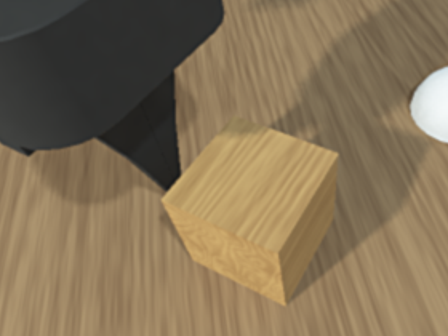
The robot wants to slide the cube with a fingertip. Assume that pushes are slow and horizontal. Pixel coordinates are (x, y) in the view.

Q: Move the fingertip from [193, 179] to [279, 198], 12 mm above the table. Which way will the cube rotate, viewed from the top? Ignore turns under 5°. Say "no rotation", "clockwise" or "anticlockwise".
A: clockwise
